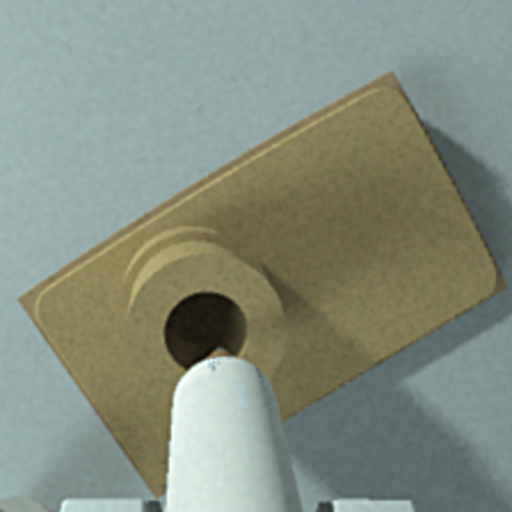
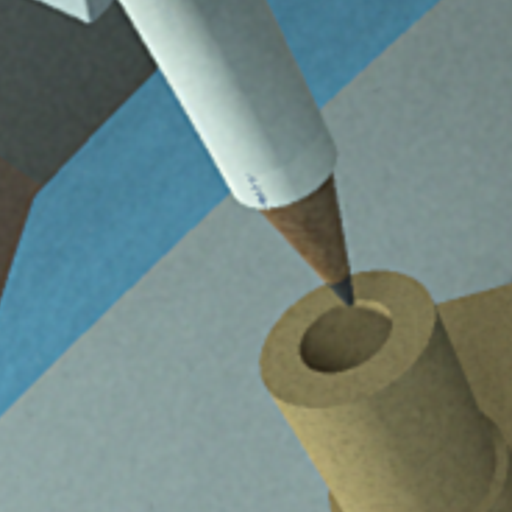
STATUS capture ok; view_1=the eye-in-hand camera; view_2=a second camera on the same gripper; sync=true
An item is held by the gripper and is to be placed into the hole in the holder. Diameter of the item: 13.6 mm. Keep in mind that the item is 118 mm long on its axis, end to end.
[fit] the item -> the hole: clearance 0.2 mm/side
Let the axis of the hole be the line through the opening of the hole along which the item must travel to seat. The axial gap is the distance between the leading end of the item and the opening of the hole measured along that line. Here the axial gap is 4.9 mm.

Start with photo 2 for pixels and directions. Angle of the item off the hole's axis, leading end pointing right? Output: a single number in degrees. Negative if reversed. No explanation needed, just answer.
-1

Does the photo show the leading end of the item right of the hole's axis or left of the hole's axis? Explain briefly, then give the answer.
Leading end at (350, 302), hole at (345, 335)
Gap along the axis ≈ 4.9 mm
Pushed straight in, it lands at (363, 328)
Its miss has a component of 19.6 px right
Scale that way ≈ 7.14 px/mm
Offset = 19.6 / 7.14 = 2.7 mm
=> right

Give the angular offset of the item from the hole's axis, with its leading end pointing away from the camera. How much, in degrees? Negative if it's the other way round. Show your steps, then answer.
If it were straight, the item would be seen about 53° from end-on
It's seen about 46° from end-on
Its back end leans 53 - 46 = 7° towards the camera, so its leading end points away from the camera
=> 7
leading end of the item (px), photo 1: (220, 351)
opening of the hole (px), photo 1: (206, 333)
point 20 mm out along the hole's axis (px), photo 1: (215, 357)
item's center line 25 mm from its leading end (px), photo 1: (224, 406)
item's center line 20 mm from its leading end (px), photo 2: (298, 196)
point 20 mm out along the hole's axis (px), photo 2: (286, 227)
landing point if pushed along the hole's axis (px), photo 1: (217, 345)
